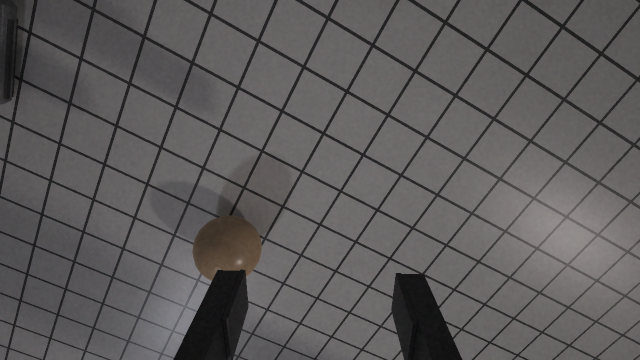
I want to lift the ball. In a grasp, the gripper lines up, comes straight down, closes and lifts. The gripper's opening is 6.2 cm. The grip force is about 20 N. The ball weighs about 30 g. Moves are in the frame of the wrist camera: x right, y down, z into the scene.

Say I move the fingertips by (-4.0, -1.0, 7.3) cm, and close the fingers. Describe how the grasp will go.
A finger hits the ball on the way in.

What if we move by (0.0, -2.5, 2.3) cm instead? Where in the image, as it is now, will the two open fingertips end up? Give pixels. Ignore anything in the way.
(257, 222) and (382, 224)

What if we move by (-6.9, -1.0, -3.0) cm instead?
(20, 288) and (205, 292)

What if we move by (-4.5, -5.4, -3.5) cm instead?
(82, 156) and (277, 159)

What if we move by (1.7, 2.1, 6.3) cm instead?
(296, 288) and (396, 290)
